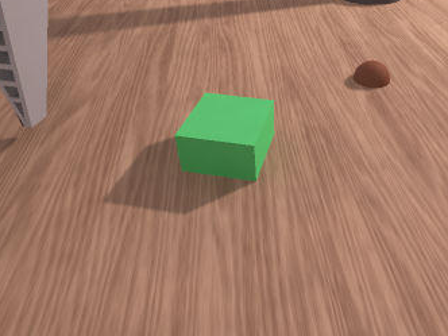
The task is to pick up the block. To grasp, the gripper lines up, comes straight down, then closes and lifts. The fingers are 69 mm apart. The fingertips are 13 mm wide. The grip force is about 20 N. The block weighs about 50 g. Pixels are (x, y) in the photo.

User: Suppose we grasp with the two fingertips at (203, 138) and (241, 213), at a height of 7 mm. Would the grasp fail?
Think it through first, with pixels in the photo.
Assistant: Way in: a finger hits the block at (189, 115).
Answer: Yes.
